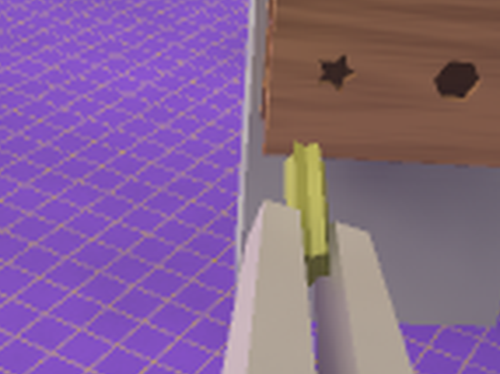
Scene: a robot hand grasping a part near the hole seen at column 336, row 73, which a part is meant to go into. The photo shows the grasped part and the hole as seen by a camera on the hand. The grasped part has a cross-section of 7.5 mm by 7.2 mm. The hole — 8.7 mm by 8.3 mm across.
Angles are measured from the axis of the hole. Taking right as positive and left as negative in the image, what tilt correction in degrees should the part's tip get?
-2°
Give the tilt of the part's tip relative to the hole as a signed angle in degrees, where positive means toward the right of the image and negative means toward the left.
+2°
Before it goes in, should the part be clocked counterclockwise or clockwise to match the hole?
counterclockwise
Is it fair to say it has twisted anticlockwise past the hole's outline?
No
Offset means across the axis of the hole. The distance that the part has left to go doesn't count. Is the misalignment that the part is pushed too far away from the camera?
Yes
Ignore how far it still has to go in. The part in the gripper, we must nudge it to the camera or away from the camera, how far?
To the camera, 7.8 mm.
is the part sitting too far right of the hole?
no
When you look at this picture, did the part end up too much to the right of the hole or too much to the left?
left
